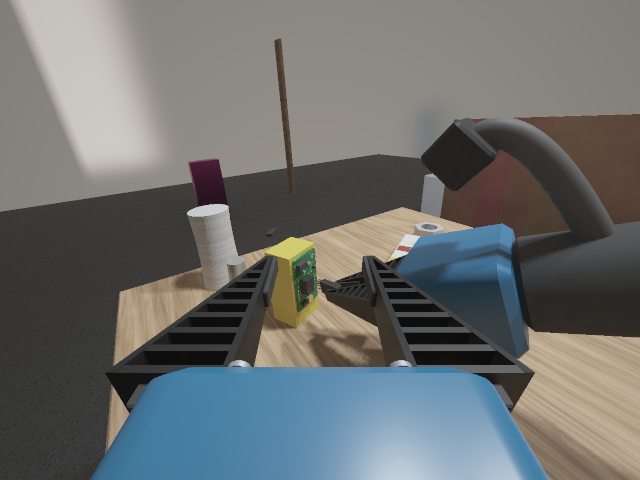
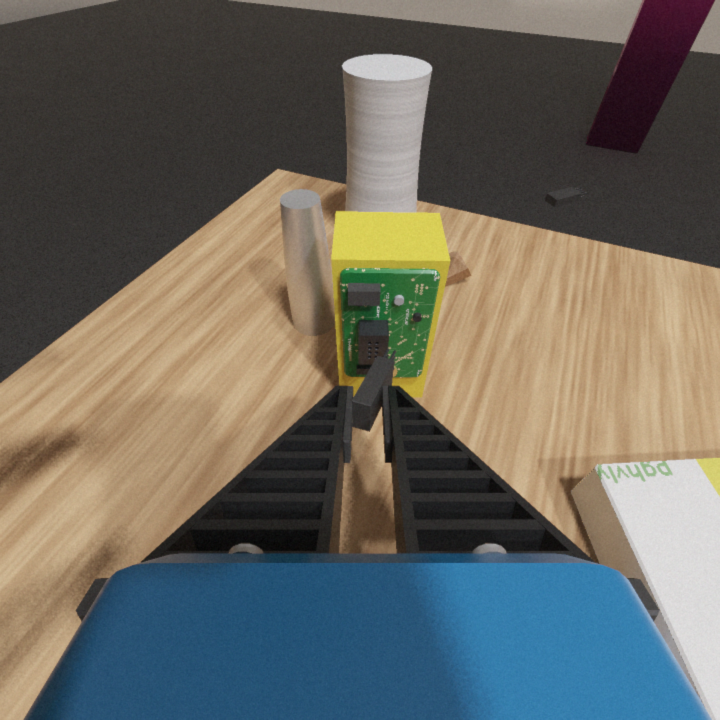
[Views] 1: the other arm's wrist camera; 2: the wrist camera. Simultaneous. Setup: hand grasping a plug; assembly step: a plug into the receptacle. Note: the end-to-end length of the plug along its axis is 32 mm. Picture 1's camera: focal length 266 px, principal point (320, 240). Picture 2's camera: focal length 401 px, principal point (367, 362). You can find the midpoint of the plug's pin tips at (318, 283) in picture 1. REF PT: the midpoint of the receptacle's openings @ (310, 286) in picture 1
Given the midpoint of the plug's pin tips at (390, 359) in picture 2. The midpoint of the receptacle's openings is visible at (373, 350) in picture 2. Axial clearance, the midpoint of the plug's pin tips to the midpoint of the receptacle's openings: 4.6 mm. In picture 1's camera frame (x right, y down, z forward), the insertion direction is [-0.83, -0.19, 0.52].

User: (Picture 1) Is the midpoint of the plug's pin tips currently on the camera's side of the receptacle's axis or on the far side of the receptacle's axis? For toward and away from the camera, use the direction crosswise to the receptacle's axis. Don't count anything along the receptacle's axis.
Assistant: Far side
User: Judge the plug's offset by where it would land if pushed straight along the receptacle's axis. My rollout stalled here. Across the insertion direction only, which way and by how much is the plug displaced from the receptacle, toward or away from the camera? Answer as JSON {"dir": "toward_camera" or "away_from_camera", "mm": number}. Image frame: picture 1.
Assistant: {"dir": "away_from_camera", "mm": 4}
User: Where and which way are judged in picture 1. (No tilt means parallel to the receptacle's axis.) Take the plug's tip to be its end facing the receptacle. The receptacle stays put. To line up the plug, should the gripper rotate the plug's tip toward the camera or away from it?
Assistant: Rotate the tip 23° toward the camera.
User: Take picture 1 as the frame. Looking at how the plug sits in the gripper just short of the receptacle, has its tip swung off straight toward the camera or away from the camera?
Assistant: Its tip has swung 23° away from the camera.
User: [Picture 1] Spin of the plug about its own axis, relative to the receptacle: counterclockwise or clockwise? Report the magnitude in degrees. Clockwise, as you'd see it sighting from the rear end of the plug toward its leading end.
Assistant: 1 degree counterclockwise
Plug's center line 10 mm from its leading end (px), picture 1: (325, 286)
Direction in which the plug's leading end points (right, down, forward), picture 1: [-0.57, -0.10, 0.82]
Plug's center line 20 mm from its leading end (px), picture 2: (373, 393)
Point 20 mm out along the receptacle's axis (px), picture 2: (373, 394)
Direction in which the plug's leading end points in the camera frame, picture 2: [0.33, -0.55, 0.76]
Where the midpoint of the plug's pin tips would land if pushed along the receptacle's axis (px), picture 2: (390, 349)
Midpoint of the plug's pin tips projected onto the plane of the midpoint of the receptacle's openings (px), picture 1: (314, 282)
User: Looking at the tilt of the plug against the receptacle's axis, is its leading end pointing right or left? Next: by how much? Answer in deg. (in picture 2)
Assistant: 19 degrees right
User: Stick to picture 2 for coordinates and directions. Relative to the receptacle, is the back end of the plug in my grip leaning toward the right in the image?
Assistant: No
